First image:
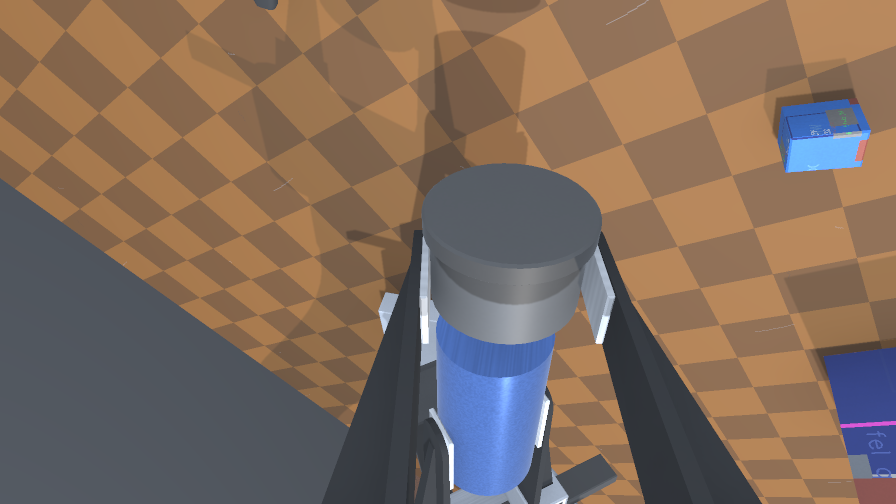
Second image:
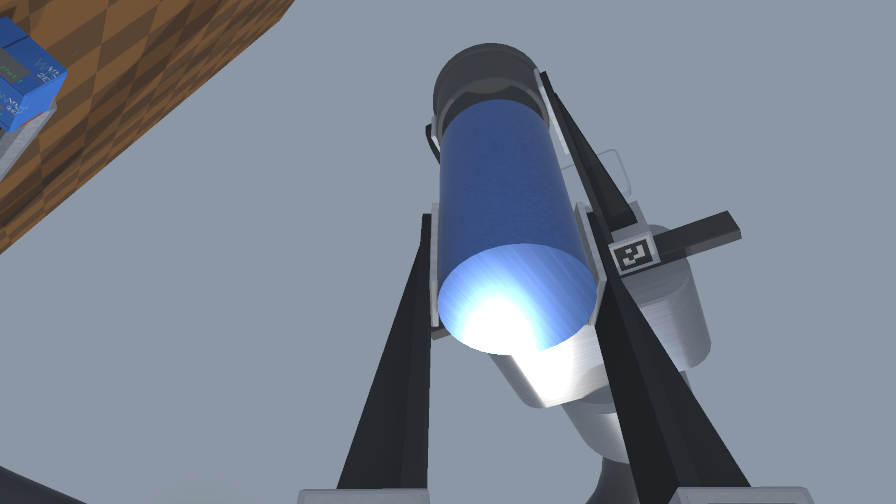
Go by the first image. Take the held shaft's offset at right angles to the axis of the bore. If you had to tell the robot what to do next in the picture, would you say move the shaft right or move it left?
I'd say move it right.
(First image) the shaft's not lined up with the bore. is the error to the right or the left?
to the left
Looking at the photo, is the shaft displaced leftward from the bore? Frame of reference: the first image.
Yes
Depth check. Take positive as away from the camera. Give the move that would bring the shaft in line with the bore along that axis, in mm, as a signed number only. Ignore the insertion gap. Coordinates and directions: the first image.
-2.8
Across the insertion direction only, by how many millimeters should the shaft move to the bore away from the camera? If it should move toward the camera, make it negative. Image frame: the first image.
-2.8 mm
